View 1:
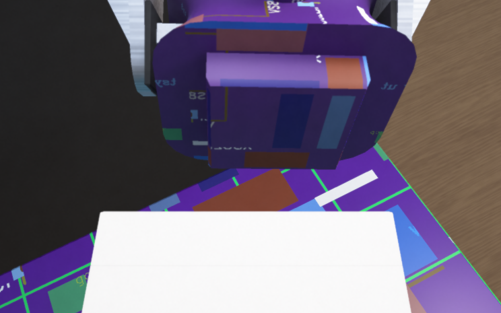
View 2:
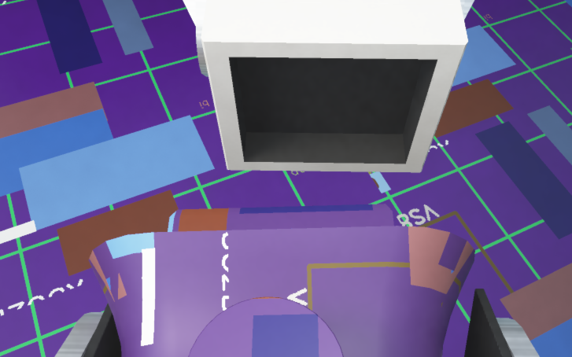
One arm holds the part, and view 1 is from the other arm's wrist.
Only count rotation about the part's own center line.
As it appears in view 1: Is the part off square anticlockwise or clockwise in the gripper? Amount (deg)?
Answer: 2.9 deg clockwise

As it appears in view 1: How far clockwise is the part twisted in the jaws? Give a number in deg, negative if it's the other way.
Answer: 2.9

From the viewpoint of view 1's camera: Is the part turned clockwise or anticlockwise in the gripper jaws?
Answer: Clockwise
